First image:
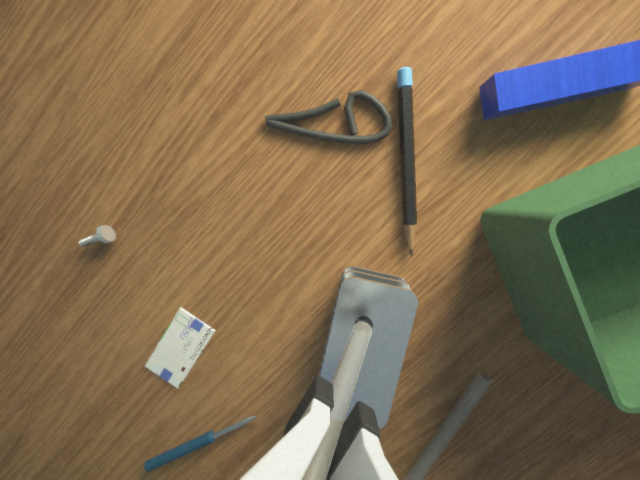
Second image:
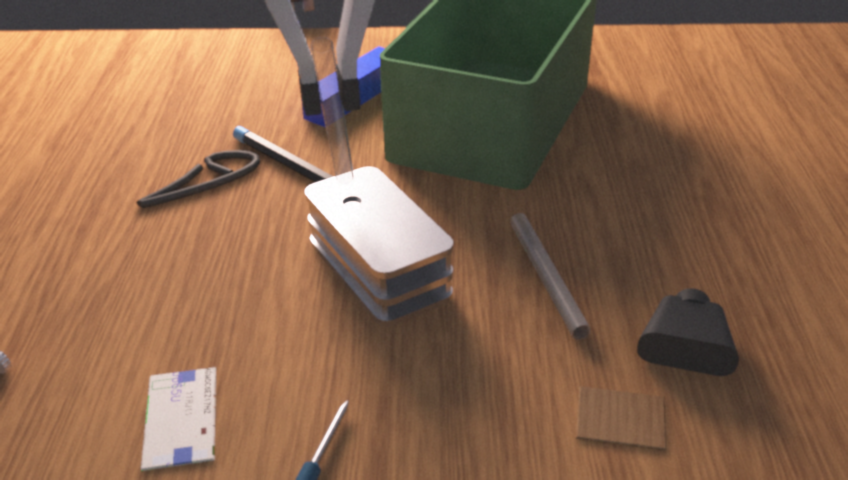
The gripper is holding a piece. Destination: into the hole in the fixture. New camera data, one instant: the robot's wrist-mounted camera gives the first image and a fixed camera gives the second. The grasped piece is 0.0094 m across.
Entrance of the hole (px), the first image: [363, 324]
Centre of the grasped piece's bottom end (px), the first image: [363, 329]
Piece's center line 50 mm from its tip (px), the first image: [334, 409]
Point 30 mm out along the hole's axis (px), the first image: [366, 349]
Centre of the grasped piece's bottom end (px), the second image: [344, 177]
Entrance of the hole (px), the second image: [351, 201]
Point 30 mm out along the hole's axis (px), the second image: [347, 150]
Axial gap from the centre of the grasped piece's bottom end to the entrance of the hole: 13 mm
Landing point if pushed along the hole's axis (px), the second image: [346, 199]
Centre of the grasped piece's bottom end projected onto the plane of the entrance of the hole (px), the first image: [361, 319]
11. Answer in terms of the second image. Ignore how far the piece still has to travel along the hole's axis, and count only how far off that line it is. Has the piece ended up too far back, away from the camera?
Yes
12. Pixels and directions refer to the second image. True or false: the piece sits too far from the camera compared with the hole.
True
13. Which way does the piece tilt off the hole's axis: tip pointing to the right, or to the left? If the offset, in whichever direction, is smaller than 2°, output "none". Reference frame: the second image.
Right
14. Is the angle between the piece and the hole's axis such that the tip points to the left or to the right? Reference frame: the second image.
Right
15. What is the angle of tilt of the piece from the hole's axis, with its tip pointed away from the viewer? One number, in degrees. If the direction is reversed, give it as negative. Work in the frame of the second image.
20
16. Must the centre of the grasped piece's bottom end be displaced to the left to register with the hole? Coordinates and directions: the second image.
No
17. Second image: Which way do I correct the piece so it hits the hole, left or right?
right
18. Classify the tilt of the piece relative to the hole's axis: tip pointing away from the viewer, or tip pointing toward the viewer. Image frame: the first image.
Toward
